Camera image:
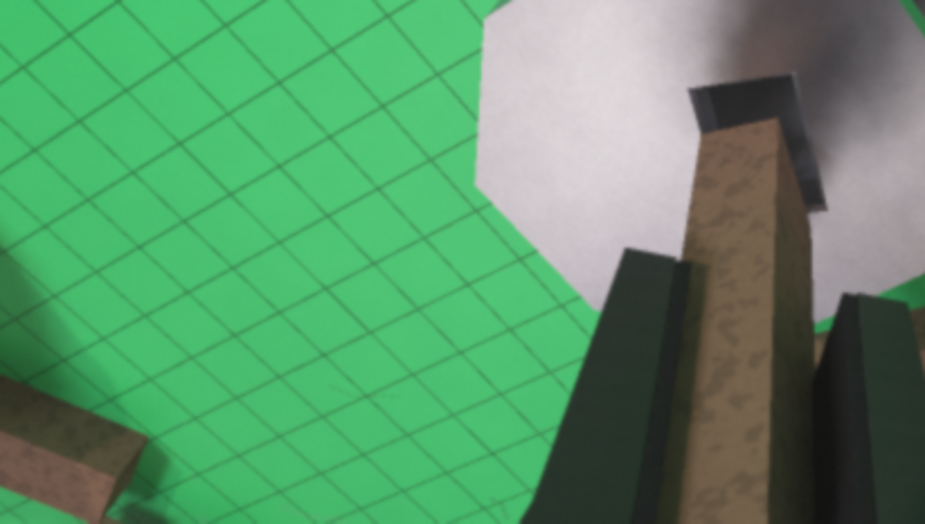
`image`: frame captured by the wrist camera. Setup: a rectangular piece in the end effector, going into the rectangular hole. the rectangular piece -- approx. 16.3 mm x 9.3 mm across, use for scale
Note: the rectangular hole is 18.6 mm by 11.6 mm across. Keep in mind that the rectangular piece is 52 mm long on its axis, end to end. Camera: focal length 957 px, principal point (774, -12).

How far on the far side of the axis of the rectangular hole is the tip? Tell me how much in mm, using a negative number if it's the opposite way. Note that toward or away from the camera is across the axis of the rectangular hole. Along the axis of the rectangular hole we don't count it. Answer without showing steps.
+3.6

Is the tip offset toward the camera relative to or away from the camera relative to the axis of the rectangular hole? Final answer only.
Away

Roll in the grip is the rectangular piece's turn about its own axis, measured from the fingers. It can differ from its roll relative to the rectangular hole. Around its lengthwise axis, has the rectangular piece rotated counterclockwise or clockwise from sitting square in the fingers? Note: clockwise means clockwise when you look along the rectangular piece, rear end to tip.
Counterclockwise

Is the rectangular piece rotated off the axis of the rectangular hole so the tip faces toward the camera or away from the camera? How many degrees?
Away, 1.2°

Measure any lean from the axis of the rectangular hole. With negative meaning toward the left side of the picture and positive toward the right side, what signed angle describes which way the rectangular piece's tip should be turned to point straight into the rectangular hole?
+2.9°

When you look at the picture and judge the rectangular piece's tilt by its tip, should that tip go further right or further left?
The tip should go further right.

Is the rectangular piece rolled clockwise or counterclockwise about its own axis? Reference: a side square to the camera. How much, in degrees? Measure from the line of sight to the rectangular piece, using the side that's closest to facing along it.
Counterclockwise, 17.9°

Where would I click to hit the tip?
(757, 182)

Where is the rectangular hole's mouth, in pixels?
(759, 151)

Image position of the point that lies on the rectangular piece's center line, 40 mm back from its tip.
(740, 475)

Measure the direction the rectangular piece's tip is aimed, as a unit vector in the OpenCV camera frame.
[0.02, -0.41, 0.91]

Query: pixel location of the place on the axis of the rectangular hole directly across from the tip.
(758, 157)

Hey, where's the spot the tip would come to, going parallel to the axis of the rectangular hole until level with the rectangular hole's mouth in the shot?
(758, 176)

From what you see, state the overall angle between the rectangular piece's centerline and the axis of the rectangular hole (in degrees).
3.1°
